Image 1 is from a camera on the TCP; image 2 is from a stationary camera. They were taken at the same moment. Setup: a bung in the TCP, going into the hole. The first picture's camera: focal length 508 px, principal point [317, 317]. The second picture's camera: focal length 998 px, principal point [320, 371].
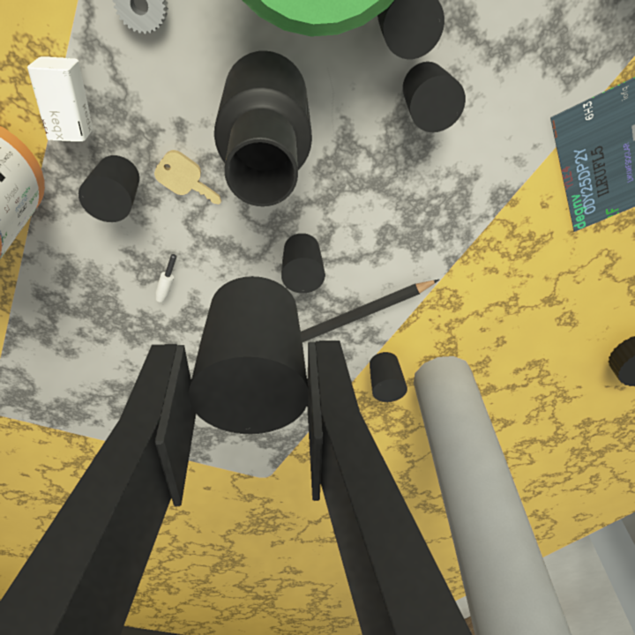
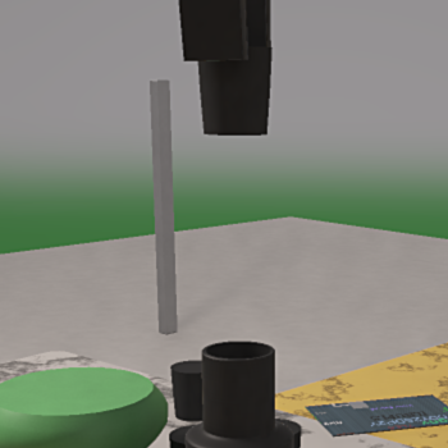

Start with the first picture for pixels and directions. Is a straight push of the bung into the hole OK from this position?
Yes. It's lined up and straight, so push it straight in.
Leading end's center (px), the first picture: [253, 310]
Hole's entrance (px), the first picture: [261, 174]
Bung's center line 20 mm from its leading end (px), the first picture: [251, 364]
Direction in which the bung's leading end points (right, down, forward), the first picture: [-0.06, -0.66, 0.75]
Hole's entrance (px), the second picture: [238, 350]
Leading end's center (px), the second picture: [235, 134]
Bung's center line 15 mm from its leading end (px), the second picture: [235, 91]
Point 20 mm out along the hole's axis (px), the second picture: [237, 300]
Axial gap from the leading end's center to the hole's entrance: 82.7 mm
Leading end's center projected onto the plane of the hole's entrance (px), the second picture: [238, 350]
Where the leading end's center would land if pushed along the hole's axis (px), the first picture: [261, 174]
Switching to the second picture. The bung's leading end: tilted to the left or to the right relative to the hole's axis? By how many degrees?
0°
